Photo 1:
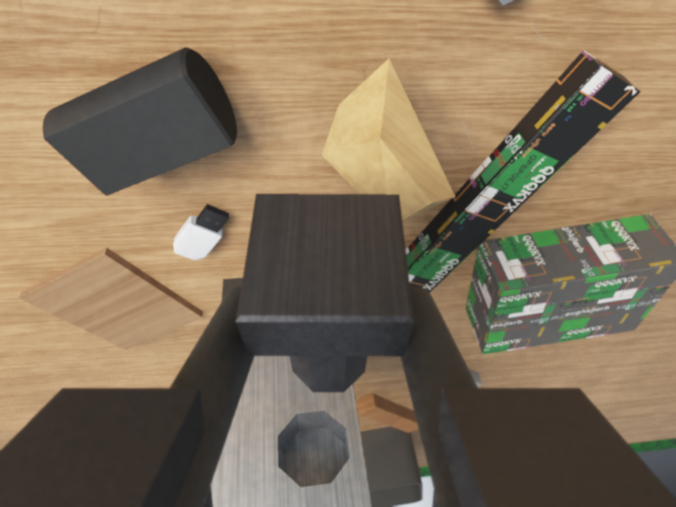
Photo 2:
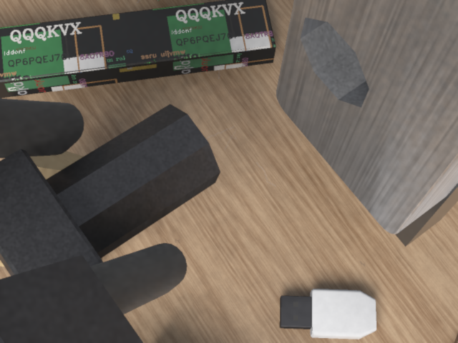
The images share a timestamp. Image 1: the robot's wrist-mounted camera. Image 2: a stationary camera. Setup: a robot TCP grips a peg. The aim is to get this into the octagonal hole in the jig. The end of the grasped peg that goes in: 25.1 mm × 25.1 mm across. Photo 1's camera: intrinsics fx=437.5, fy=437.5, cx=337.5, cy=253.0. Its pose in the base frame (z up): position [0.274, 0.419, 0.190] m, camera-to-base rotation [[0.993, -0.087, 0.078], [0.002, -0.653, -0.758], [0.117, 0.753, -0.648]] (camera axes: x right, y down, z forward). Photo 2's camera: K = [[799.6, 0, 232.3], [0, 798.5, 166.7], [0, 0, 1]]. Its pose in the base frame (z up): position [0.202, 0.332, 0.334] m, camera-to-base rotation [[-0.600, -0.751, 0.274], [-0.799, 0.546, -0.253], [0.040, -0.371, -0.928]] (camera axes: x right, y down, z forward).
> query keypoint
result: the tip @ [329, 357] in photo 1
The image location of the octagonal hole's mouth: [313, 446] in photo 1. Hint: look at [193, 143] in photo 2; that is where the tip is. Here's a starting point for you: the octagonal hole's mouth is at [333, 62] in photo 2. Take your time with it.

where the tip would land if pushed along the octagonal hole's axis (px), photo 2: [307, 68]
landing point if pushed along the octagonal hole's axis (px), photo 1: [330, 405]
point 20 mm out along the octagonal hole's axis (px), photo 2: [278, 99]
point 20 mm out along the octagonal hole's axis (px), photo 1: [310, 429]
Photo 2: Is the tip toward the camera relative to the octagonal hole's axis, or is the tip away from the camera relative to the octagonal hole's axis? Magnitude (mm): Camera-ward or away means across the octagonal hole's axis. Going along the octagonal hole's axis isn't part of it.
away, 18.1 mm
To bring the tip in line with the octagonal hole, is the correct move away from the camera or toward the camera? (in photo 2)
toward
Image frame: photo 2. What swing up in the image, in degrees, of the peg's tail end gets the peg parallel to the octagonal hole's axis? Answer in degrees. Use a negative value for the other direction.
-1
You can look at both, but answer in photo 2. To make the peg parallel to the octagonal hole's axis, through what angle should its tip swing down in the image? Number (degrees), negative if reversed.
-1
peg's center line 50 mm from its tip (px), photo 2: [46, 236]
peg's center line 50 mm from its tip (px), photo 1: [327, 279]
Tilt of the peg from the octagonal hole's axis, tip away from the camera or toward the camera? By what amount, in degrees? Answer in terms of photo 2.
away, 4 degrees
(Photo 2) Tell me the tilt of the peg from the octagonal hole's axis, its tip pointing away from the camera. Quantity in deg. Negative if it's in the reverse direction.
4
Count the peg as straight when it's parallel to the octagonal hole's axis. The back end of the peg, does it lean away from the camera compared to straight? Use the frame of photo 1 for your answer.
No
